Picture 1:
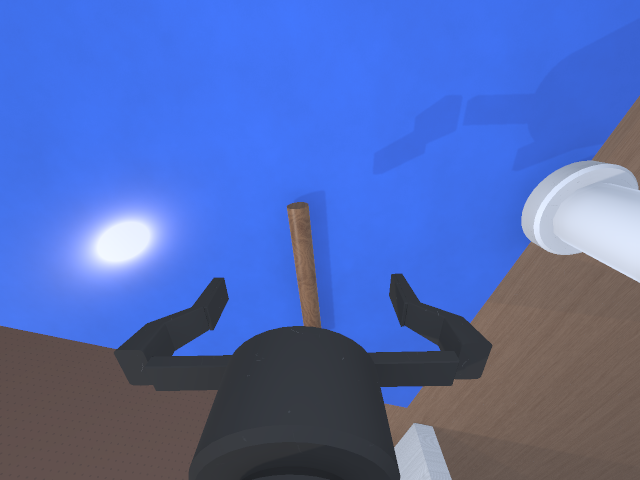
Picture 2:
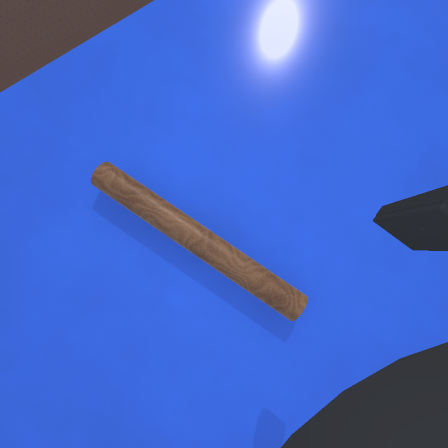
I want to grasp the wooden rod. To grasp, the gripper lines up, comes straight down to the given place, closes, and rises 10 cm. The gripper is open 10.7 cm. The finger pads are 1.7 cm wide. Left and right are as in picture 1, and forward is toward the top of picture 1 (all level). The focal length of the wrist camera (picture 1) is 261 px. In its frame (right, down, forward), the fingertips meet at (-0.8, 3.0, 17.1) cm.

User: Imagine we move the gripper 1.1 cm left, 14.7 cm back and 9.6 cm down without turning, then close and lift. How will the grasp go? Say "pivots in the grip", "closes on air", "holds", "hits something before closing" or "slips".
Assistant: holds

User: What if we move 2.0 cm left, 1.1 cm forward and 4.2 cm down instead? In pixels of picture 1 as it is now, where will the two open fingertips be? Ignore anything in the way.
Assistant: (215, 244) and (352, 241)

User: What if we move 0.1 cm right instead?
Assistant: (228, 288) and (391, 284)

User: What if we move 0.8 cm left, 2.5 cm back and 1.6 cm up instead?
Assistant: (212, 334) and (378, 331)

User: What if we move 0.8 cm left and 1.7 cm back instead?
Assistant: (219, 308) and (375, 304)

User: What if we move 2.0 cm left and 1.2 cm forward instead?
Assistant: (191, 272) and (360, 268)

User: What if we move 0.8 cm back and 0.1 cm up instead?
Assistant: (228, 298) and (388, 295)

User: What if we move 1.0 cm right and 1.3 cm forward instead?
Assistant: (239, 270) and (408, 267)

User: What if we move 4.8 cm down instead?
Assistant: (245, 252) and (375, 249)
